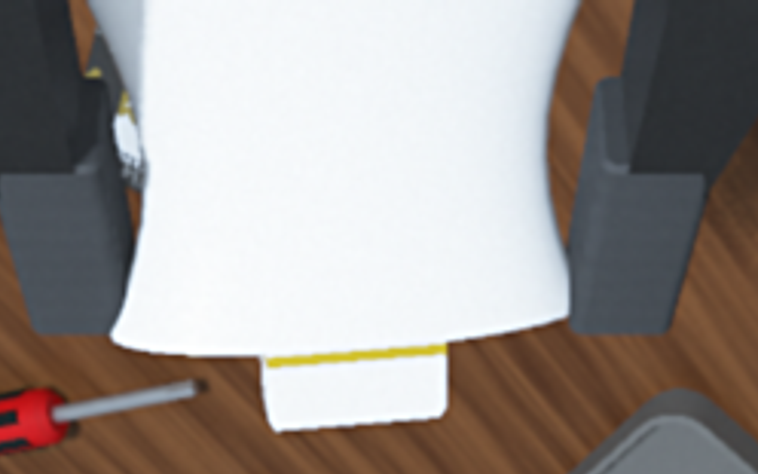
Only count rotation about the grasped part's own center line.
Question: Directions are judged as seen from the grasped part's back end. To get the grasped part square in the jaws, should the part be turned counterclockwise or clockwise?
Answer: clockwise

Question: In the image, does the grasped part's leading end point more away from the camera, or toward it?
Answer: away

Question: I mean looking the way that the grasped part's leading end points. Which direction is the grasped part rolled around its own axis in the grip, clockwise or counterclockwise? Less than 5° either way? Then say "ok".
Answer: counterclockwise
